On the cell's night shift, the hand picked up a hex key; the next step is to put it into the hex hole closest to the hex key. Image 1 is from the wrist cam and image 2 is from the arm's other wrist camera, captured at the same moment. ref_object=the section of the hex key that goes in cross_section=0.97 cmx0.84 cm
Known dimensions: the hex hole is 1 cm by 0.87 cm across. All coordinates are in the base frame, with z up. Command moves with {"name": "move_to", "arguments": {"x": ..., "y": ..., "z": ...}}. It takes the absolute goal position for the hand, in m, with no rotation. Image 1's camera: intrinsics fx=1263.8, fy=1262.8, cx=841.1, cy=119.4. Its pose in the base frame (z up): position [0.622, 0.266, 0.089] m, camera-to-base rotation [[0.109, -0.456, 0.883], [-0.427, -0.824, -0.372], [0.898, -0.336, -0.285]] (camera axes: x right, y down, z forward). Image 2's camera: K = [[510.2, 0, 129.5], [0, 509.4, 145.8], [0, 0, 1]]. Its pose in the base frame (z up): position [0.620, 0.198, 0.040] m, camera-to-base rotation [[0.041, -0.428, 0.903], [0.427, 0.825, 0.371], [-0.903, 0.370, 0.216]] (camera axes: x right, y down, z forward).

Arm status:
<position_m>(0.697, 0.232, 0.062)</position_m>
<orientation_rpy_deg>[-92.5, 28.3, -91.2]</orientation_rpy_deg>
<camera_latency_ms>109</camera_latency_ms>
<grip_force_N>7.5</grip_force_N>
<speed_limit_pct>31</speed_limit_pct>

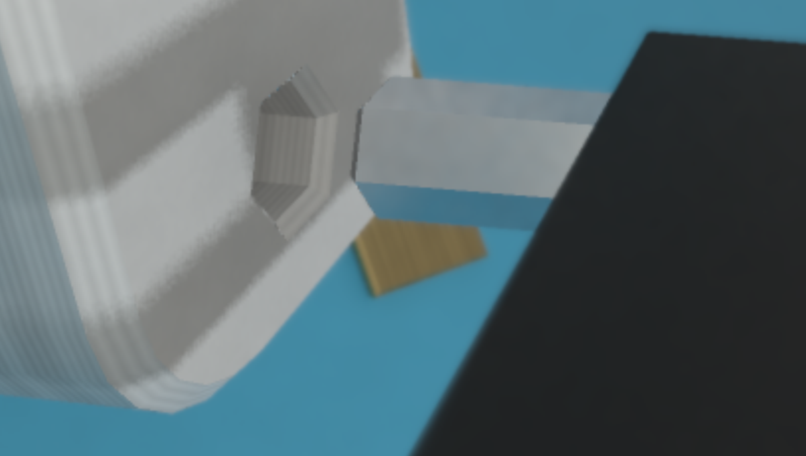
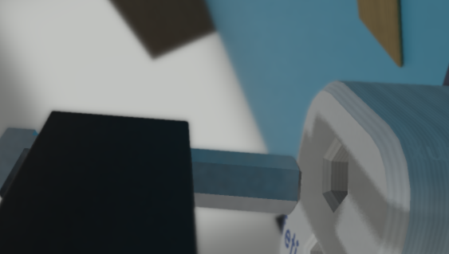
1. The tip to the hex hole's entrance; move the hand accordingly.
{"name": "move_to", "arguments": {"x": 0.698, "y": 0.233, "z": 0.055}}

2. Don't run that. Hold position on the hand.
{"name": "move_to", "arguments": {"x": 0.697, "y": 0.232, "z": 0.062}}
